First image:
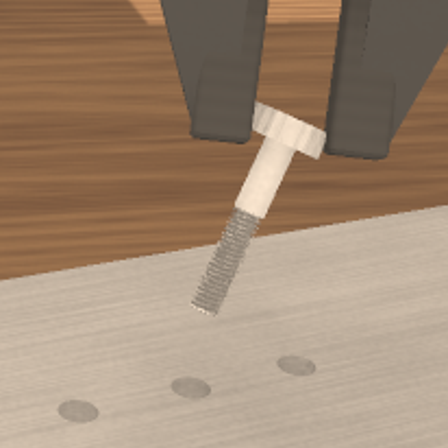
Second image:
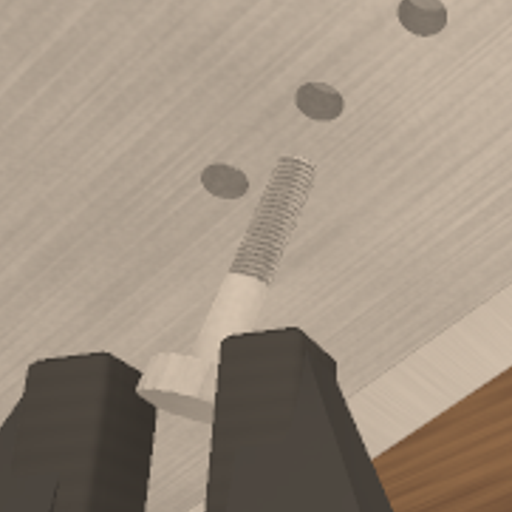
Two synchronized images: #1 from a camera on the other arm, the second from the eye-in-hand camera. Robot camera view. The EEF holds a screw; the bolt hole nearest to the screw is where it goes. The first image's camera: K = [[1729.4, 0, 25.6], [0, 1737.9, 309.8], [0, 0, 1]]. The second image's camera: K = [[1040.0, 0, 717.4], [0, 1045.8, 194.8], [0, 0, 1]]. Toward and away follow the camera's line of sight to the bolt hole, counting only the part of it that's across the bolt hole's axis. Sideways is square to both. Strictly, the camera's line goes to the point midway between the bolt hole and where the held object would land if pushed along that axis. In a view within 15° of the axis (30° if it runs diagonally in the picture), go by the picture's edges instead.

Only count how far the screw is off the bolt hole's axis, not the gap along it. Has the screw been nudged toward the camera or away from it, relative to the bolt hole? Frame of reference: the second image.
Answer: Away from it
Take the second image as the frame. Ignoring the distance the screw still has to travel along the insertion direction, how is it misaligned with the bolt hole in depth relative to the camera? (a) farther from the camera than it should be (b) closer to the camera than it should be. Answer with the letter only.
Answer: a
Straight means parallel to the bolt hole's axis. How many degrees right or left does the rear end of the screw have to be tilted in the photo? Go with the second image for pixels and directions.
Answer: 3° right.
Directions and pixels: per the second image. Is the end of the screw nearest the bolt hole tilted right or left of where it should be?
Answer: right
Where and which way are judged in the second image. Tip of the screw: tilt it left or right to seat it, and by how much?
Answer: Left by 3°
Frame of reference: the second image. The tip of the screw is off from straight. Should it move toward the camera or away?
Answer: away
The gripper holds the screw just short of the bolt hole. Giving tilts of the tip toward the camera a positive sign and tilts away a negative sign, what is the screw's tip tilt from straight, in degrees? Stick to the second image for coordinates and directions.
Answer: +28°
